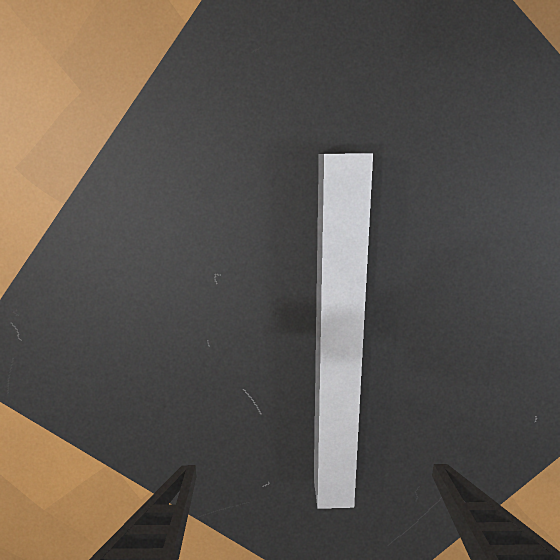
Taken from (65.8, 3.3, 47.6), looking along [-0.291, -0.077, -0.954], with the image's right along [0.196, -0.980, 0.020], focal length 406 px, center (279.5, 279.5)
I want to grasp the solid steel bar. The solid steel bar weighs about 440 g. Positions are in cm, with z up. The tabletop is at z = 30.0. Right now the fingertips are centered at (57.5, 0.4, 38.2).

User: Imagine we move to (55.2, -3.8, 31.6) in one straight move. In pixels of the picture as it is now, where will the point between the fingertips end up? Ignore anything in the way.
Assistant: (378, 416)

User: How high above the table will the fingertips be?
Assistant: 1.6 cm

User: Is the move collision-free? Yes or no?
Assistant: Yes
